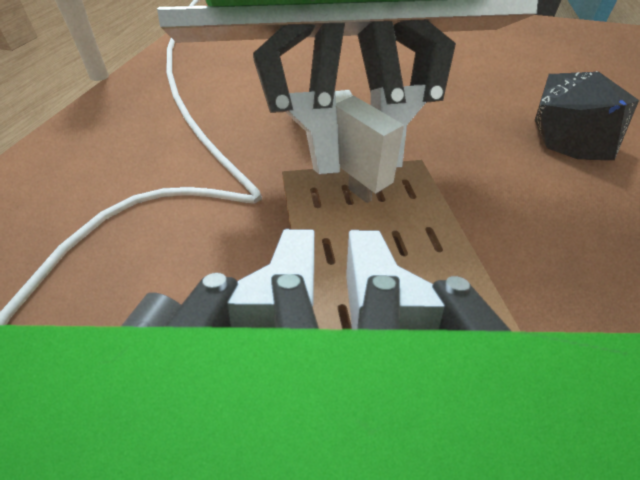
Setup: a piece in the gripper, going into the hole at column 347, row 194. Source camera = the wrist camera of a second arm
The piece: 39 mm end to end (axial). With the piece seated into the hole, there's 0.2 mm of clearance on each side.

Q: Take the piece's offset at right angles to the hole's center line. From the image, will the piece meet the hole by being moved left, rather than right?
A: Yes

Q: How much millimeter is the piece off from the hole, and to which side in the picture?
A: 5 mm to the right

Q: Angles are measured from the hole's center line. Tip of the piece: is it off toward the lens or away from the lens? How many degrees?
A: Away from the lens, 2°

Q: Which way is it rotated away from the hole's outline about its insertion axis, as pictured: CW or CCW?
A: CCW

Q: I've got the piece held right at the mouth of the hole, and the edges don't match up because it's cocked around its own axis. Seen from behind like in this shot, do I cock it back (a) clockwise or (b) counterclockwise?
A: a

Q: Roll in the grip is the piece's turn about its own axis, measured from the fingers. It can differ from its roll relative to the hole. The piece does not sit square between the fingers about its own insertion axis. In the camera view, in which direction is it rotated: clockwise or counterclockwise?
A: Counterclockwise

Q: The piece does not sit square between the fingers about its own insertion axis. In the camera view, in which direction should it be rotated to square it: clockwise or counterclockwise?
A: Clockwise
